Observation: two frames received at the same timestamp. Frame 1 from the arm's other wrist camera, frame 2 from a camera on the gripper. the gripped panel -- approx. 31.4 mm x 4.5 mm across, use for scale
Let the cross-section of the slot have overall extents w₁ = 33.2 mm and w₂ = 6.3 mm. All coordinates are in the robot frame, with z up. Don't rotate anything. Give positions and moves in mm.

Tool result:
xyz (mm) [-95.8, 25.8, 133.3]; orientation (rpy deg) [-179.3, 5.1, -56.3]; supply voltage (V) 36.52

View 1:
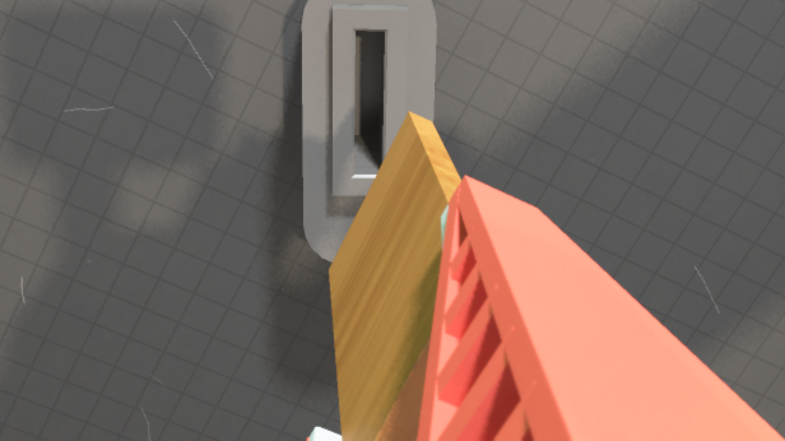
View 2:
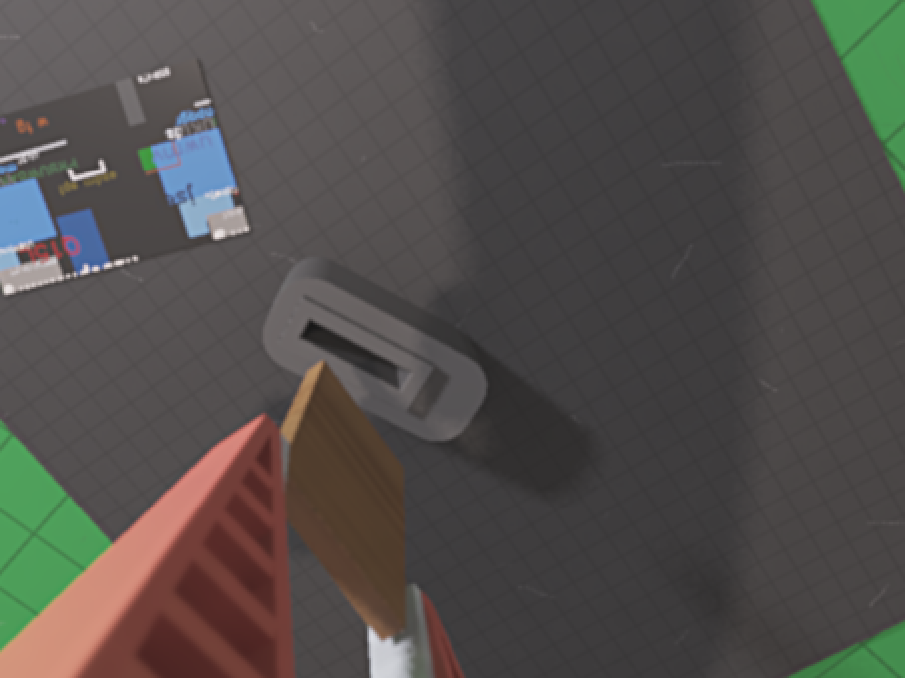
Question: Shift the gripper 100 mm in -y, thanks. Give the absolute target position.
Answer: [-95.8, -74.2, 133.3]
